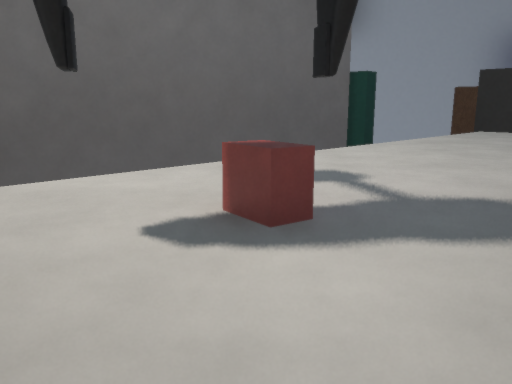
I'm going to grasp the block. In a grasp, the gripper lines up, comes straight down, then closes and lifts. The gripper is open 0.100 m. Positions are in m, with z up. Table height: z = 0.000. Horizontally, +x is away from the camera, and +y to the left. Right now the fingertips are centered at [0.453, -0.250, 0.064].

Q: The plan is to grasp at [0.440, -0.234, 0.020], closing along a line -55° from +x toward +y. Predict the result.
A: A finger hits the block on the way in.
